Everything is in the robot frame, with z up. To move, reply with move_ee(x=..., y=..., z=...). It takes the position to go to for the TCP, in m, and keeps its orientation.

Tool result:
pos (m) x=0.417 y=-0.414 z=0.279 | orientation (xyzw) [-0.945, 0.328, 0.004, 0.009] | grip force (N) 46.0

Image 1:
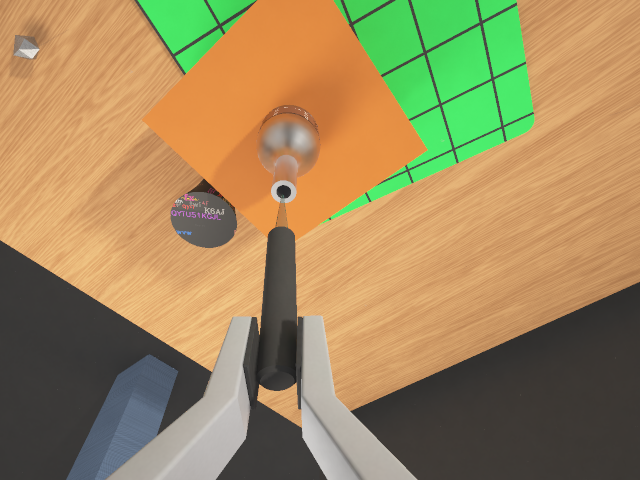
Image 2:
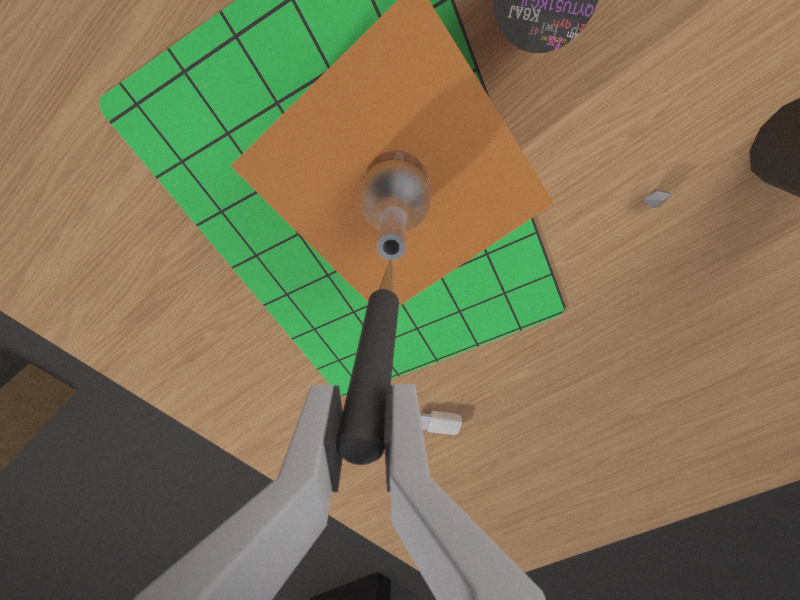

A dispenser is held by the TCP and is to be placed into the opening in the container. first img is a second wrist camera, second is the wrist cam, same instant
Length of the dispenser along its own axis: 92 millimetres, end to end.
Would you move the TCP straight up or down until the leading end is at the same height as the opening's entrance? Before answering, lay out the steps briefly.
Now at x=0.417 y=-0.414 z=0.279
Move by x=0.000 y=0.000 z=-0.008
x: 0.417 + 0.000 = 0.417
y: -0.414 + 0.000 = -0.414
z: 0.279 - 0.008 = 0.271
=> move_ee(x=0.417, y=-0.414, z=0.271)
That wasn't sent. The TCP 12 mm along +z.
move_ee(x=0.417, y=-0.414, z=0.291)
